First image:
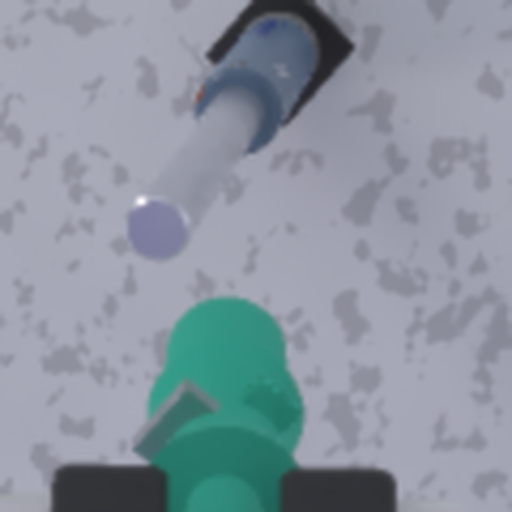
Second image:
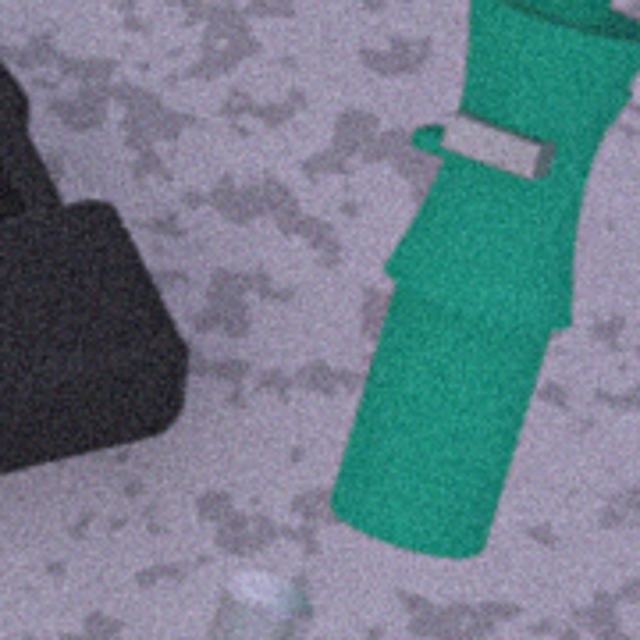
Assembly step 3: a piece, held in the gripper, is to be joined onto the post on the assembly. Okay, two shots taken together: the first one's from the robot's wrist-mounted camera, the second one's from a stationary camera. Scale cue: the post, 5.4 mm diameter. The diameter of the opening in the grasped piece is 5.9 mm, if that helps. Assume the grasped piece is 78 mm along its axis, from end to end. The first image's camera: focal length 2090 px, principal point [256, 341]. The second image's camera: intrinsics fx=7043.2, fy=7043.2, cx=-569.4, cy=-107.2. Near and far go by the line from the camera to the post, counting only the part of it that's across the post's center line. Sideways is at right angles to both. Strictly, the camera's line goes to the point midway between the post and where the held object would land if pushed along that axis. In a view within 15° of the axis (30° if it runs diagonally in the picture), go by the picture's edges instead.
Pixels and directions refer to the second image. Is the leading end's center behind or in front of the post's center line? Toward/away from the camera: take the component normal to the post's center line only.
Behind

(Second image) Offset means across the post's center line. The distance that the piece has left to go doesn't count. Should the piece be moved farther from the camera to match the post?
No

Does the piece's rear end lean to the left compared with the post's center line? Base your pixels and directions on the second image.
Yes

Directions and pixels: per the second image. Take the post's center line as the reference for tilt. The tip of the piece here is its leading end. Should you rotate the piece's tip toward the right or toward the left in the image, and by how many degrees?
Toward the left, 3°

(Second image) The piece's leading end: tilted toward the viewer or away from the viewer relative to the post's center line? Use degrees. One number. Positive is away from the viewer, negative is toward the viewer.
-7
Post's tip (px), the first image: [156, 229]
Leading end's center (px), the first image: [226, 352]
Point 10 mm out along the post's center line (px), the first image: [133, 263]
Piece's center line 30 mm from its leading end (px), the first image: [224, 496]
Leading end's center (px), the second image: [405, 530]
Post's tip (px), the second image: [272, 591]
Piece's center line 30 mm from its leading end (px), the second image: [553, 47]
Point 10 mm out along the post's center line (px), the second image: [327, 438]
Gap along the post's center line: 3 mm
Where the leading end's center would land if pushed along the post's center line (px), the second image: [389, 572]
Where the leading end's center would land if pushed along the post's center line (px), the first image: [231, 342]

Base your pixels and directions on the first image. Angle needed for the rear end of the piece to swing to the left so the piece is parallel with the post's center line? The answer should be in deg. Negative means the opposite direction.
7

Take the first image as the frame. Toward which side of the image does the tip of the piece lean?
Left
